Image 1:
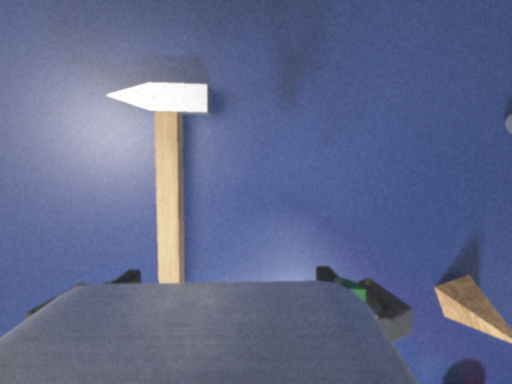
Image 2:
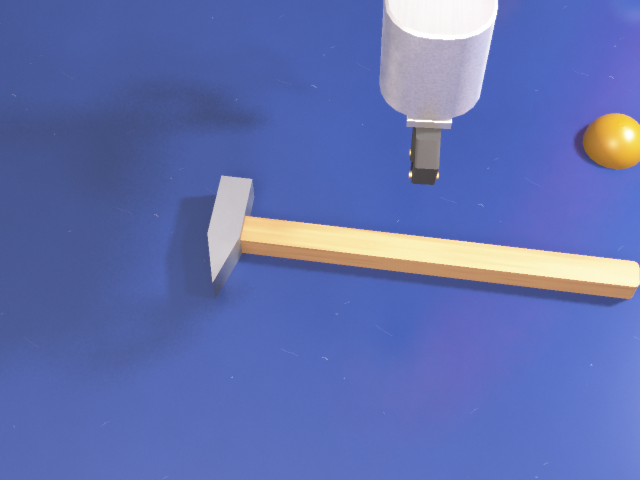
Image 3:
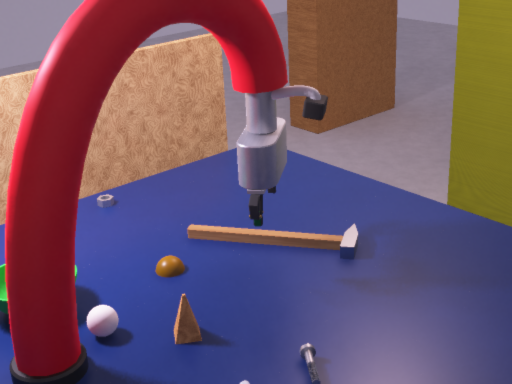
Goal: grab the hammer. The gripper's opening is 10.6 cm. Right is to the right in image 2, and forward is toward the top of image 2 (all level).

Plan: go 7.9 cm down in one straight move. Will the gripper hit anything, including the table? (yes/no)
yes
